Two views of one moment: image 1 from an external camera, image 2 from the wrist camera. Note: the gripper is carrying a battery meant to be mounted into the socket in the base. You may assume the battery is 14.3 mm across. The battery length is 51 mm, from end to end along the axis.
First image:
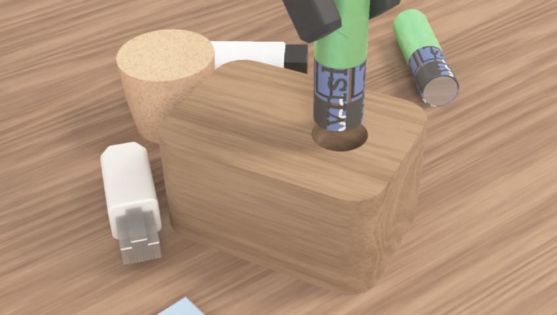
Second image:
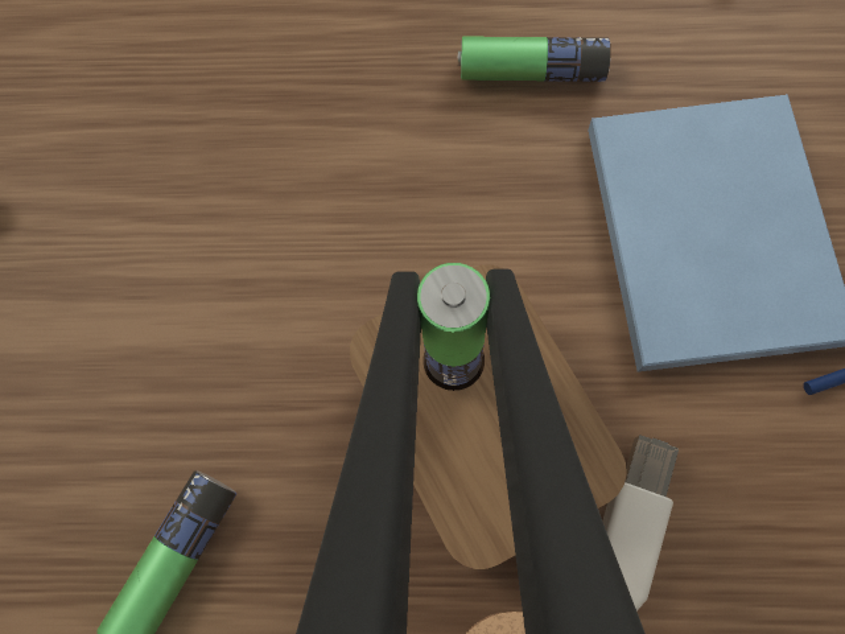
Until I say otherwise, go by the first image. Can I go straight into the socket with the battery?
Yes. It's lined up and straight, so push it straight in.
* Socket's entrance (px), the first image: [339, 134]
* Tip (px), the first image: [338, 117]
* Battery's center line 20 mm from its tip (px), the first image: [340, 57]
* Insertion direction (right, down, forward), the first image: [0.03, 0.78, 0.62]
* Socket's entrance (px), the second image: [453, 360]
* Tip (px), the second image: [453, 358]
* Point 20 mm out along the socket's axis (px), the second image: [453, 340]
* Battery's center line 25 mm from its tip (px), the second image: [453, 331]
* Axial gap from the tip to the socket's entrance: 5.5 mm
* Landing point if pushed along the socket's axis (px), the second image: [453, 363]
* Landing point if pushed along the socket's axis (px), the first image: [337, 132]
